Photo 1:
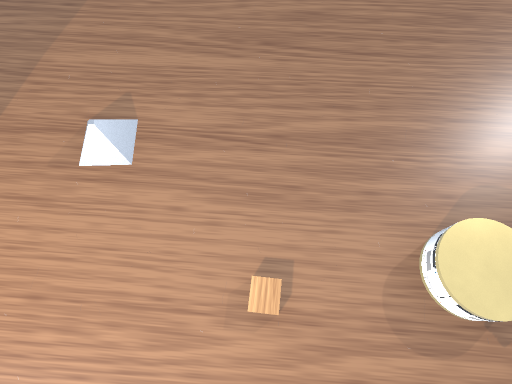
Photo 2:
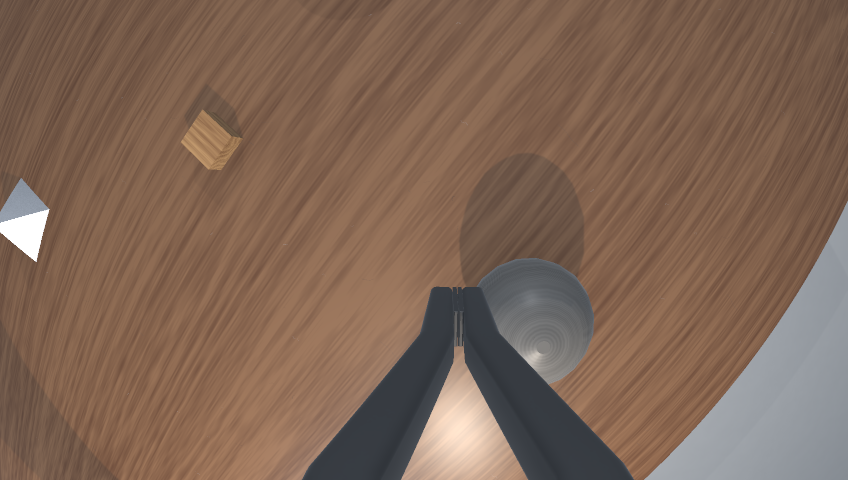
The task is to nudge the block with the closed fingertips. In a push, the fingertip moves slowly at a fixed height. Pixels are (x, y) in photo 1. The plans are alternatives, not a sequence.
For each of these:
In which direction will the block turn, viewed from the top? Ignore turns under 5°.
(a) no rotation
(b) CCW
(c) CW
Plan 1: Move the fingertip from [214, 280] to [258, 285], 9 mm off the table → c
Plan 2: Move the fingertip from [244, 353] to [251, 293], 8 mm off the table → c
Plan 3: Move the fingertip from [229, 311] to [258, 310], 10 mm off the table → b
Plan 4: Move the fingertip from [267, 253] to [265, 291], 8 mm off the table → a
